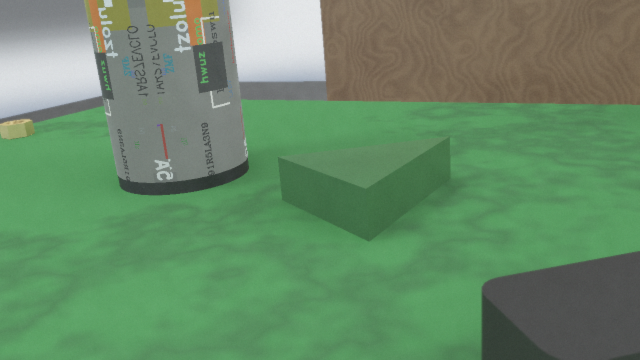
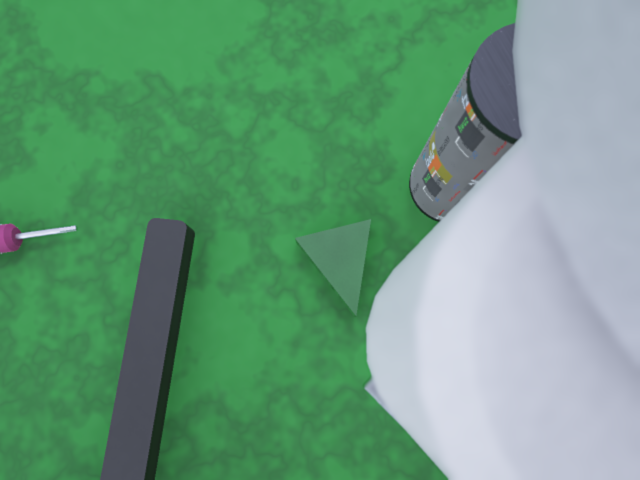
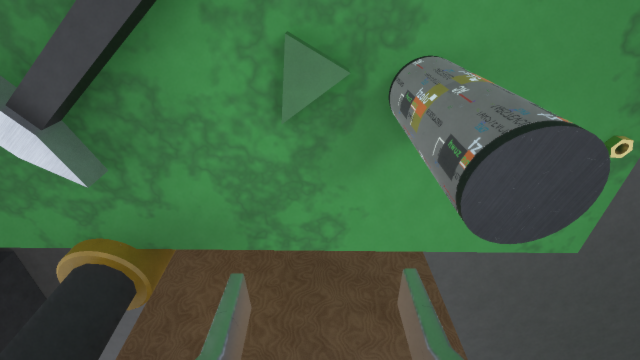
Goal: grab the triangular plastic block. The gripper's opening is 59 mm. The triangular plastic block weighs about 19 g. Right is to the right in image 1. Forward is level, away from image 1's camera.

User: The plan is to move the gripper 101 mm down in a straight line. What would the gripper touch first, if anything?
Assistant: Nothing
